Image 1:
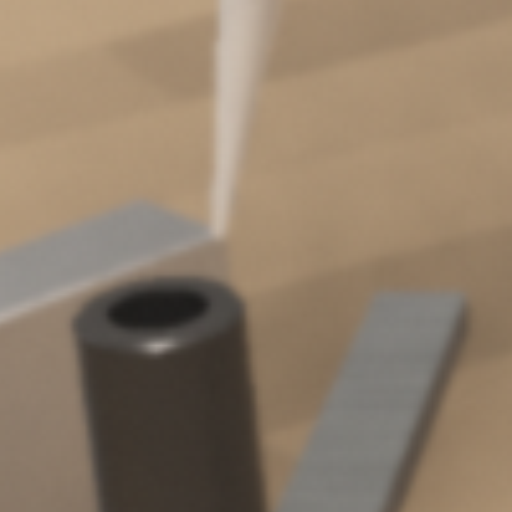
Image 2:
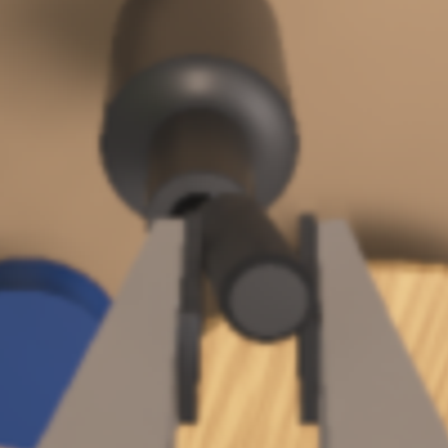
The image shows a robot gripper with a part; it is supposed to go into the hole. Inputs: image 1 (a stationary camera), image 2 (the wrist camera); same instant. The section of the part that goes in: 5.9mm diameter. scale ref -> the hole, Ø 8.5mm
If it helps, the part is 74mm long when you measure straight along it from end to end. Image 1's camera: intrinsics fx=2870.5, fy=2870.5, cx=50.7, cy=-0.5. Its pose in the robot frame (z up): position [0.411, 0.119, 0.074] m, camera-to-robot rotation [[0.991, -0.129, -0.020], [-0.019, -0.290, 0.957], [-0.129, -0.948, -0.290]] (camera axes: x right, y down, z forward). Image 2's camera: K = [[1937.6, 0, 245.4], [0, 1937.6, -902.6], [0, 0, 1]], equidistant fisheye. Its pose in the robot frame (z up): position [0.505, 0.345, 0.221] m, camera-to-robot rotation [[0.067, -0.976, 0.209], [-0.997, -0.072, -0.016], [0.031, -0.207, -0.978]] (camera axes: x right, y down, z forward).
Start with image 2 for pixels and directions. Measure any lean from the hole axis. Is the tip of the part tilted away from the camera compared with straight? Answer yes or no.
yes

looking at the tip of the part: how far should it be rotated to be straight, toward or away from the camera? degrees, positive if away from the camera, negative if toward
-13°

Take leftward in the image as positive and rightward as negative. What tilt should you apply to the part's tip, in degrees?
-3°

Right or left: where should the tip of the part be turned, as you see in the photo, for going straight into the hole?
right

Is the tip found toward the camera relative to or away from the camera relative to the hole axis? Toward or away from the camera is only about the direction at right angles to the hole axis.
toward

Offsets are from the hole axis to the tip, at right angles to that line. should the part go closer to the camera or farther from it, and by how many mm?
farther from the camera, 6 mm
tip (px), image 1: (219, 235)
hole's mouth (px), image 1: (157, 309)
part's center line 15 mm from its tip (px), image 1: (242, 62)
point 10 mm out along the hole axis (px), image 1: (143, 196)
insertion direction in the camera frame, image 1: [0.13, 0.95, 0.29]
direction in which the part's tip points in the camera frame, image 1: [-0.11, 0.94, 0.32]
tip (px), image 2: (215, 199)
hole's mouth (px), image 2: (201, 221)
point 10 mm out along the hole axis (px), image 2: (201, 249)
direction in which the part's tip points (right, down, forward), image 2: [-0.08, 0.43, 0.90]
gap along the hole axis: 6 mm
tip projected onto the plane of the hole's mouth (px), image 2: (215, 182)
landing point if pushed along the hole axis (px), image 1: (227, 307)

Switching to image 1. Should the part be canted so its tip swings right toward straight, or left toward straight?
Right
